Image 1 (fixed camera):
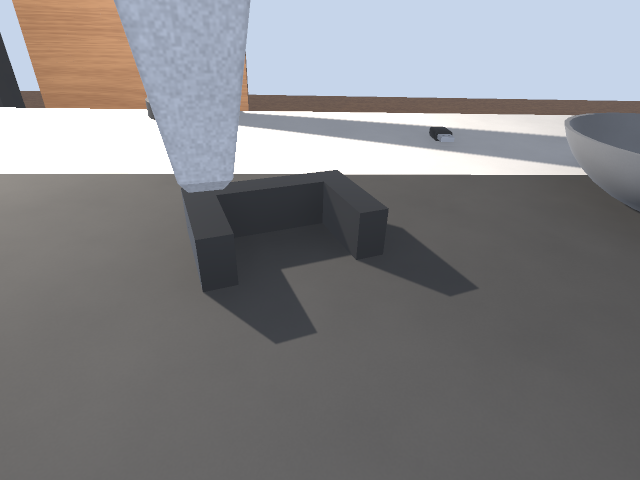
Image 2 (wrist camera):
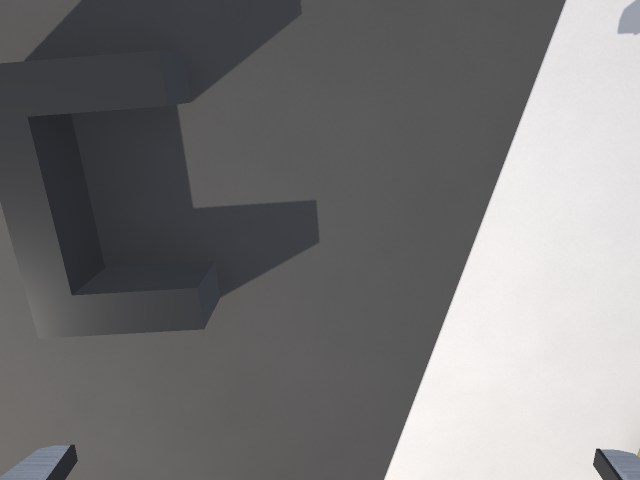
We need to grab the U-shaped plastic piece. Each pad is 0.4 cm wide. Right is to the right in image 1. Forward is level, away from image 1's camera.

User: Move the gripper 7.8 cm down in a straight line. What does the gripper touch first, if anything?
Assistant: The U-shaped plastic piece
